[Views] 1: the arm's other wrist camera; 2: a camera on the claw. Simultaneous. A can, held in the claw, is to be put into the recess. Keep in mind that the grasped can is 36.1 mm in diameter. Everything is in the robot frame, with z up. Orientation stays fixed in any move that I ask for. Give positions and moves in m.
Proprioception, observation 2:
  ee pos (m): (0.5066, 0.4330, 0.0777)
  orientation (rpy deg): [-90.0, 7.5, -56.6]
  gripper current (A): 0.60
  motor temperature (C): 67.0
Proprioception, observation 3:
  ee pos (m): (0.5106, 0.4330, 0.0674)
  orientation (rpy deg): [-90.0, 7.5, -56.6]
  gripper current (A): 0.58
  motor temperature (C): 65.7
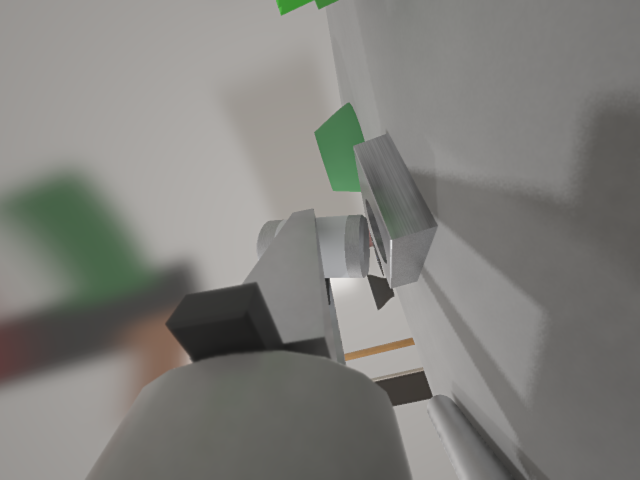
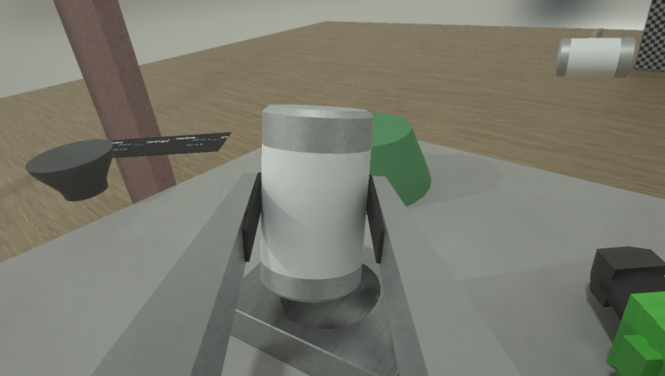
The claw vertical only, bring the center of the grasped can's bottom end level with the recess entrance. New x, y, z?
(0.5106, 0.4330, 0.0605)
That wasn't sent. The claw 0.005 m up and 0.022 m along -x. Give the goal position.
(0.4886, 0.4330, 0.0724)
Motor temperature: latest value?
65.7 C
